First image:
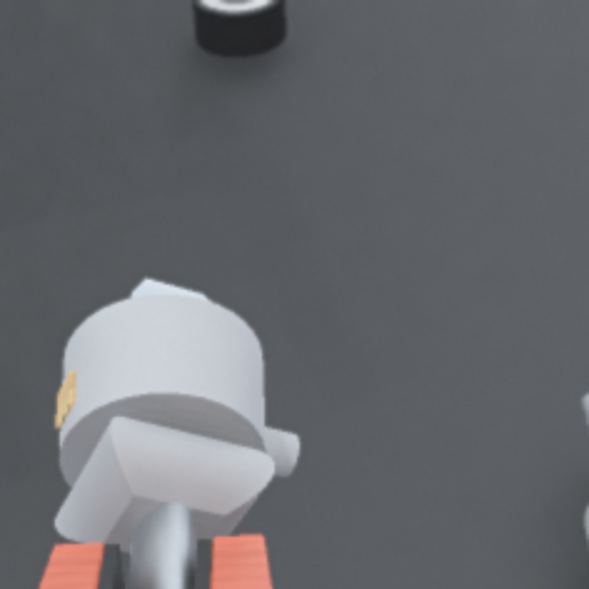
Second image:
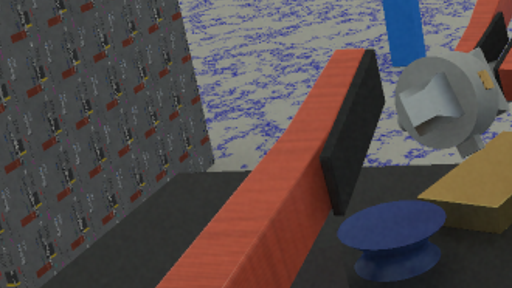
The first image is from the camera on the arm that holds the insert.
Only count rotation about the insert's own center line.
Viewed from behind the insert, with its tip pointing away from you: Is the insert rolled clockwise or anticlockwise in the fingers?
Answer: clockwise
